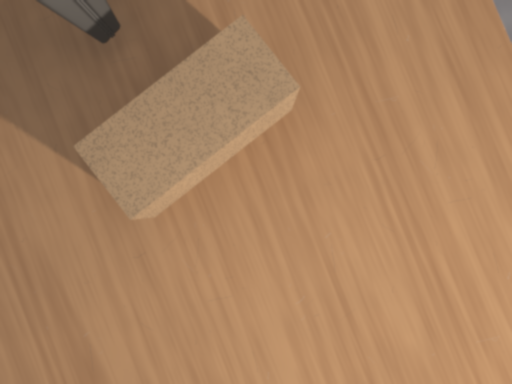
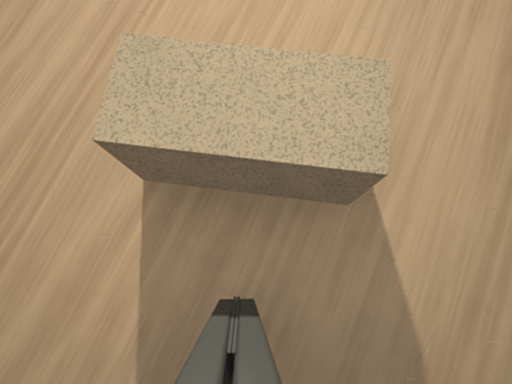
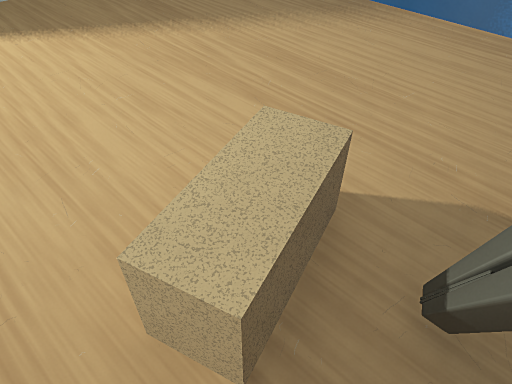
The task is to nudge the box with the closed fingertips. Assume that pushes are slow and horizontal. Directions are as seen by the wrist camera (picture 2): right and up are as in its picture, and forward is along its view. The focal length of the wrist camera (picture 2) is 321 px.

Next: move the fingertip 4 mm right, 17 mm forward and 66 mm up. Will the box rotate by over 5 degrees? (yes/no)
no

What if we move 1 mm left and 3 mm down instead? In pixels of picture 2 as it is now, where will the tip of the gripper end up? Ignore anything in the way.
(236, 319)
